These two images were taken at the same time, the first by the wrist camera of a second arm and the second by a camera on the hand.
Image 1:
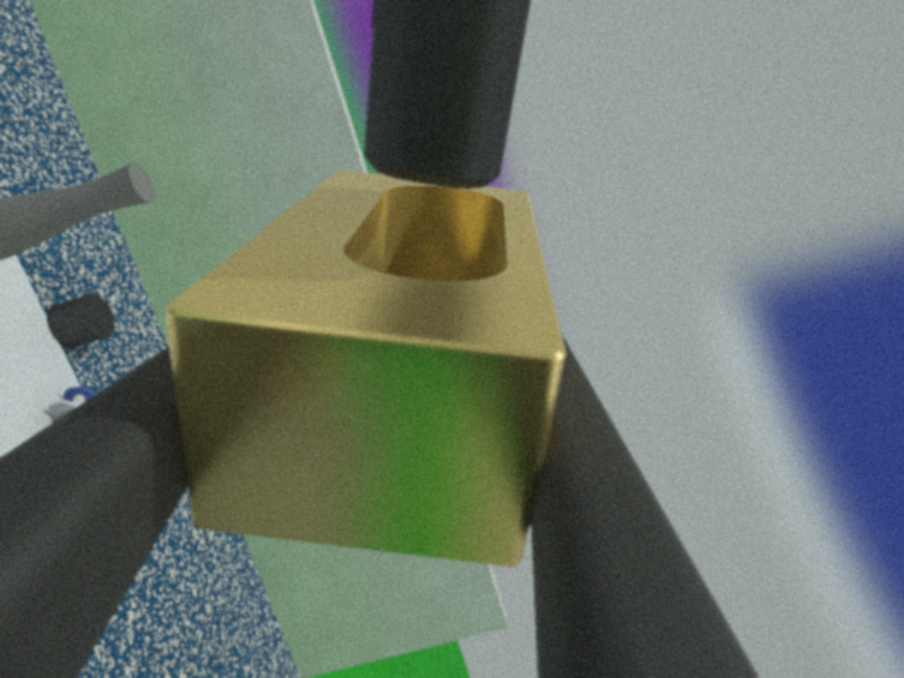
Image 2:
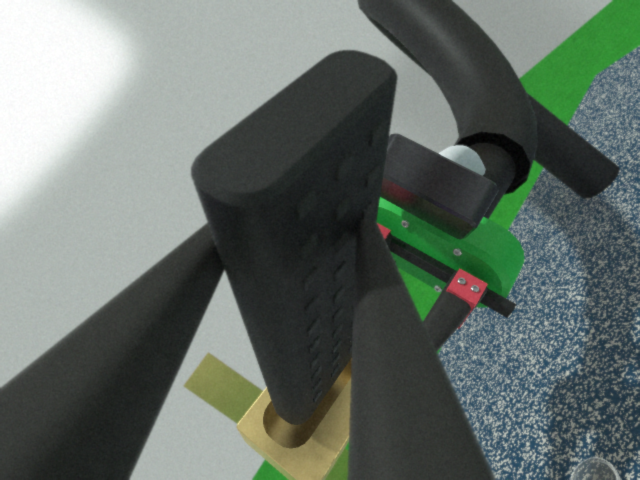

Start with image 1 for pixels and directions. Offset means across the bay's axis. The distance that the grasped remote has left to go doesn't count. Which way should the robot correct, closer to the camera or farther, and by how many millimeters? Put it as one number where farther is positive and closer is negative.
+4.1 mm
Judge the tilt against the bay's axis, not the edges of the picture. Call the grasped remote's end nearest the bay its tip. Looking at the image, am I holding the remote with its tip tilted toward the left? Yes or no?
Yes
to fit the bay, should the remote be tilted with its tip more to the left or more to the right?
right
